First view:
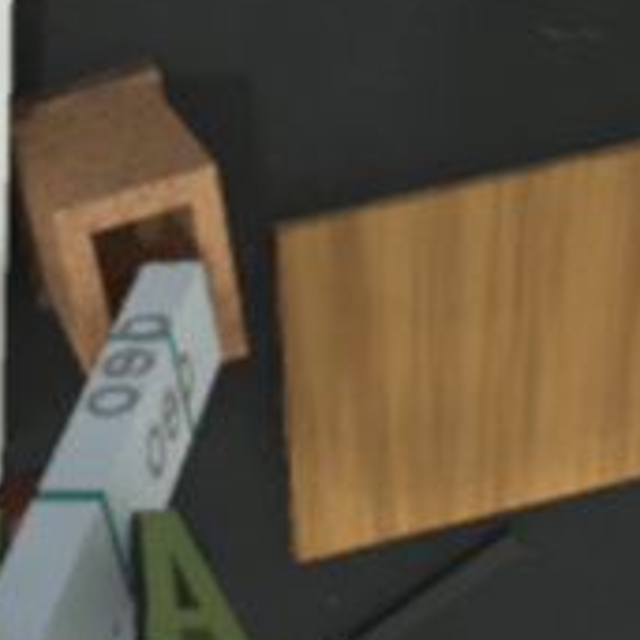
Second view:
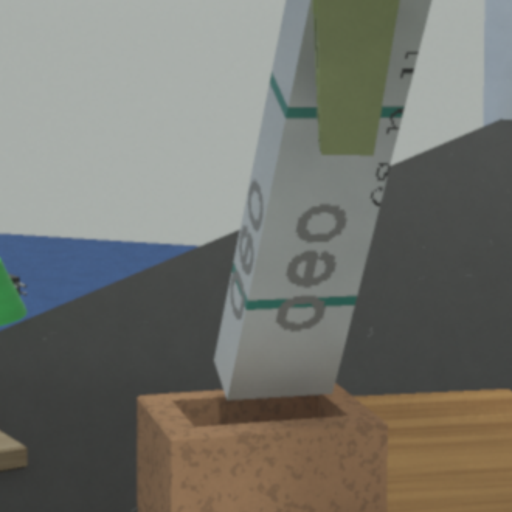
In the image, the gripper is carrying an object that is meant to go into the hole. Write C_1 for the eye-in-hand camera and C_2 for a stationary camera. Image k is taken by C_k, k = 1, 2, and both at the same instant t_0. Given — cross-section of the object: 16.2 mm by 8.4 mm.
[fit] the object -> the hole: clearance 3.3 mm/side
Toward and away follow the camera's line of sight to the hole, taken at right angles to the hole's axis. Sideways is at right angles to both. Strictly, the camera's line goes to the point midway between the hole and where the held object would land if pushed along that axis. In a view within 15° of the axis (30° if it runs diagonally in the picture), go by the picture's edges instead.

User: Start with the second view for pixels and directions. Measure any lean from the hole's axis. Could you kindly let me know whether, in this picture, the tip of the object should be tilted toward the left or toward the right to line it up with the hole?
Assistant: The tip should be tilted toward the right.
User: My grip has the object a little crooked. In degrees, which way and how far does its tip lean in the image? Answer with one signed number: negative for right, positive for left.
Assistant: 9°
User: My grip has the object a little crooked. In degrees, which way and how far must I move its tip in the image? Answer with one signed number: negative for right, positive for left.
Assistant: -9°
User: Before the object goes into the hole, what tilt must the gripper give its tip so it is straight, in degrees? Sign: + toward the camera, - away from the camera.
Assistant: +29°
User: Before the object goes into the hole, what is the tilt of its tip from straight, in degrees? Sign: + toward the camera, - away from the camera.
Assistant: -29°
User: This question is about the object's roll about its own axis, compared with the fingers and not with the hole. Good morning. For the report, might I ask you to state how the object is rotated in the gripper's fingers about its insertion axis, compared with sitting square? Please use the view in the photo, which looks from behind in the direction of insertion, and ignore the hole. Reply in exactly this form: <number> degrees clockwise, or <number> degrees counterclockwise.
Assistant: 15 degrees counterclockwise
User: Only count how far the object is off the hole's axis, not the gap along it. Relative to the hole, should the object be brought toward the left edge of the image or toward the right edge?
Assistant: It should be brought toward the left edge.
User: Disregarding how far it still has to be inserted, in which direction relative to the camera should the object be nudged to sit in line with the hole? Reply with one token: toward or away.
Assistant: toward
